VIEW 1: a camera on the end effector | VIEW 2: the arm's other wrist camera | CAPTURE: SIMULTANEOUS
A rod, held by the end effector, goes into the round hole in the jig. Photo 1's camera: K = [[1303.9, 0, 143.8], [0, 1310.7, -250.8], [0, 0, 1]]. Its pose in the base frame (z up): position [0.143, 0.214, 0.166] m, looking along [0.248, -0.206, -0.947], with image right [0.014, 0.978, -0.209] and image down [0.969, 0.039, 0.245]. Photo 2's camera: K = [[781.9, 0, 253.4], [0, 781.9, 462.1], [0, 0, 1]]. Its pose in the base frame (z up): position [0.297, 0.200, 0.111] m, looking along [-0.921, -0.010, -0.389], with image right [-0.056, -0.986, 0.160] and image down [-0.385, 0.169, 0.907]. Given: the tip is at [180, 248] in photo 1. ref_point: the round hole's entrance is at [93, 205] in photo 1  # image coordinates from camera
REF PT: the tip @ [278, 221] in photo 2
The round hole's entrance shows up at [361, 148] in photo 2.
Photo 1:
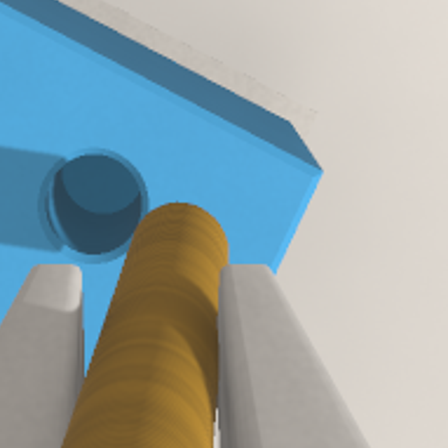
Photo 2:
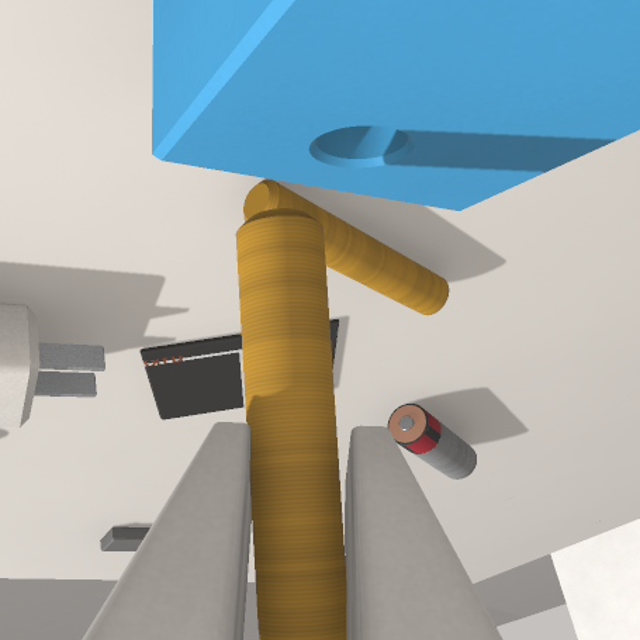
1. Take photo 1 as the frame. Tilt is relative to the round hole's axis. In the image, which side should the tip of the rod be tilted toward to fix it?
Left

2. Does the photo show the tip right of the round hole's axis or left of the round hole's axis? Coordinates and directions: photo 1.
right

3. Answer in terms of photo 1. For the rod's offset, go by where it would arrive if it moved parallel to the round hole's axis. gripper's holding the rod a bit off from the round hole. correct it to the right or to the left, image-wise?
to the left

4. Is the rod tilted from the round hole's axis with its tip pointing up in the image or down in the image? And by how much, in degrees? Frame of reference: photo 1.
up, 4°

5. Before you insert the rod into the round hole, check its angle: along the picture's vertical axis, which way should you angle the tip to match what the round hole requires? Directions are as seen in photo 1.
Down

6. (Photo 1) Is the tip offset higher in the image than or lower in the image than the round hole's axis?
lower

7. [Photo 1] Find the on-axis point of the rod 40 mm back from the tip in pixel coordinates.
[145, 418]

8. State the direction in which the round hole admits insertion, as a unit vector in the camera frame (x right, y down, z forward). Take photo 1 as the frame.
[0.02, 0.14, 0.99]

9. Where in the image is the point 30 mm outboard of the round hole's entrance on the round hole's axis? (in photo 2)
[358, 405]

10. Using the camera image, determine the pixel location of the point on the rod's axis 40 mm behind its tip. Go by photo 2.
[300, 573]

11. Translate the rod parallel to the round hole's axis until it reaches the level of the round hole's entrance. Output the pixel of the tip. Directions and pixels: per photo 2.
[279, 140]

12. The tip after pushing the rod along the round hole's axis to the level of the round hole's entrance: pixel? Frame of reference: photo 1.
[179, 229]
